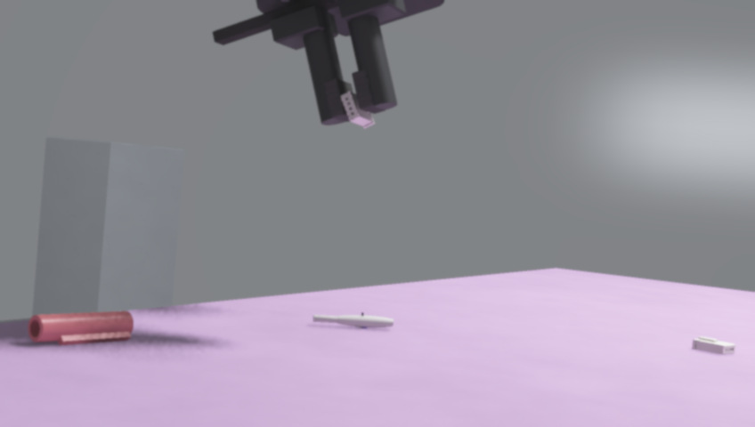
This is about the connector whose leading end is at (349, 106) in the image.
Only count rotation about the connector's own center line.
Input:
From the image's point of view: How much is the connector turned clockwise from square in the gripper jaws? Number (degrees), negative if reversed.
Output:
-10
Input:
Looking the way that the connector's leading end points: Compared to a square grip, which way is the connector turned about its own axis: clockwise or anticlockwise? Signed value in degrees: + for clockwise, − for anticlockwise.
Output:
10
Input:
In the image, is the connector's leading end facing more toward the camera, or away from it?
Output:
toward
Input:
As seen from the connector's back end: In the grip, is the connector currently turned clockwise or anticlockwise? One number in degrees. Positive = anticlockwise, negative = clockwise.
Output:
-10
